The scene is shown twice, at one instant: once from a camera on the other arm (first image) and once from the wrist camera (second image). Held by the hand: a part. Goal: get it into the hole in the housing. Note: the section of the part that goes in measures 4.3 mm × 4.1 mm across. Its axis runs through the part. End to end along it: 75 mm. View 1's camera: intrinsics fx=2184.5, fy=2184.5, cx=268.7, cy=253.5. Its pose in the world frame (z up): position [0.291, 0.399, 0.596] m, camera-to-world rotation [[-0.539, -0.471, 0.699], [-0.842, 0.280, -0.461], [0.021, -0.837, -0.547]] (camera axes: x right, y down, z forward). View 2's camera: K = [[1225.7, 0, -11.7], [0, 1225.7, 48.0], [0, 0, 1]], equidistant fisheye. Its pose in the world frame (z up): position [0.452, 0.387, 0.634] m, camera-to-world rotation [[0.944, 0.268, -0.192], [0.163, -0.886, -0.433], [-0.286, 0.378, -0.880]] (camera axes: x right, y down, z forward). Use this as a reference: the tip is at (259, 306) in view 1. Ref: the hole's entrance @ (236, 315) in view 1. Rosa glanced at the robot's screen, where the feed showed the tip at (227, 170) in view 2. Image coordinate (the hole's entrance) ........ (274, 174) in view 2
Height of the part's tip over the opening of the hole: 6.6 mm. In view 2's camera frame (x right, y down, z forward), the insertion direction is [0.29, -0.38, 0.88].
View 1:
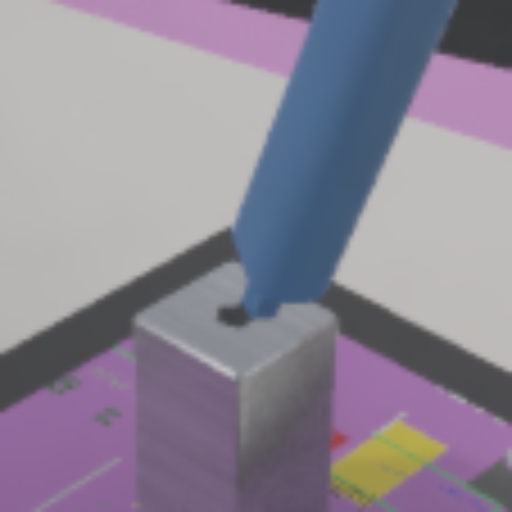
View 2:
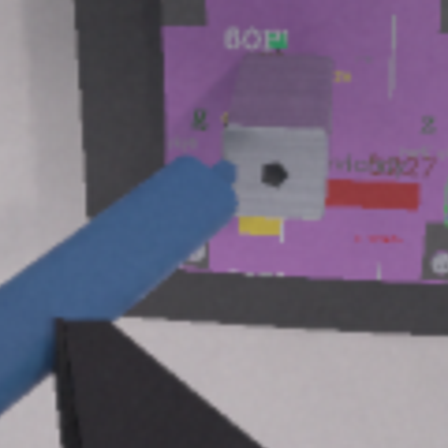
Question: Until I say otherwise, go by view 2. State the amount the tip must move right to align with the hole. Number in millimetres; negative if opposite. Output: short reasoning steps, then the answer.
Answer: Tip at (227, 170), hole at (274, 174)
Gap along the axis ≈ 6.6 mm
Pushed straight in, it lands at (231, 152)
Its miss has a component of 45.8 px left
Scale that way ≈ 6.01 px/mm
Offset = 45.8 / 6.01 = 7.6 mm
=> 7.6
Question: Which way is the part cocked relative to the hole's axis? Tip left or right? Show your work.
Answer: Tip at (227, 170)
50 mm back along its center line: (46, 314)
If it were straight, that would be at (179, 355)
The difference has a component of 141.4 px left
At about 7.79 px/mm, that's 141.4 / 7.79 = 18.2 mm
Its back end leans asin(18.2 / 50) = 21° that way, so its tip points right
=> right
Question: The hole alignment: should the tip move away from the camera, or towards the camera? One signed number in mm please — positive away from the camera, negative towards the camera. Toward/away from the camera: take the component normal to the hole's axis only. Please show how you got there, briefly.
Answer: View 2: tip at (227, 170), hole at (274, 174)
View 1: tip at (259, 306), hole at (236, 315)
Let g be the gap along the axis, d the offset away from view 2's camera, and s the offset to the right in view 2
s ≈ -7.6 mm
In view 2 it looks 0.6 mm out along the axis: 0.48 g + 0.88 d + 0.03 s = 0.6
In view 1 it looks 1.1 mm out along the axis: 0.82 g + 0.35 d + 0.45 s = 1.1
Solving: g = 6.7 mm, d = -2.7 mm
=> 2.7
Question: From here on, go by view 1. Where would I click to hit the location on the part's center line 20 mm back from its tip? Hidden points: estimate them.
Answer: (308, 188)
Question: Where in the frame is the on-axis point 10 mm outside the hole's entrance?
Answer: (237, 241)
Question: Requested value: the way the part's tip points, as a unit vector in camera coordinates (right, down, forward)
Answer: [-0.25, 0.62, 0.74]
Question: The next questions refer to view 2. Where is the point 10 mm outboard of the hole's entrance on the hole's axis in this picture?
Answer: (268, 204)
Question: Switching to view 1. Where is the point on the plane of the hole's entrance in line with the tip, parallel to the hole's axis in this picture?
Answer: (258, 355)
